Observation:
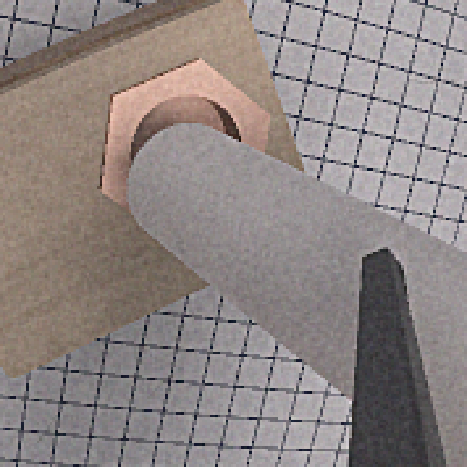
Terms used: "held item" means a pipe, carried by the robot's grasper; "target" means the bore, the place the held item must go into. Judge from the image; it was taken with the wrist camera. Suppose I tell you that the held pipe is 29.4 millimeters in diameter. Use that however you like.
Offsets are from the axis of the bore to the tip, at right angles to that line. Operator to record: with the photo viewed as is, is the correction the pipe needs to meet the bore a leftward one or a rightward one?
Rightward
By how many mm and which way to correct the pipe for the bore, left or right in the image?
4.8 mm right
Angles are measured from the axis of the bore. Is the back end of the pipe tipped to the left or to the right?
right
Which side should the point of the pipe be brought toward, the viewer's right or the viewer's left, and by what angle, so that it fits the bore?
The viewer's right, 12°
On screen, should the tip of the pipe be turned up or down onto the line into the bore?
down
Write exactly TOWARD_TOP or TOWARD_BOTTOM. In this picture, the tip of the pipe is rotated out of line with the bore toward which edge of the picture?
TOWARD_TOP
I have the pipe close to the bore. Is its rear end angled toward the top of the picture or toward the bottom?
Bottom
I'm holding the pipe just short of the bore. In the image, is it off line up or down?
down
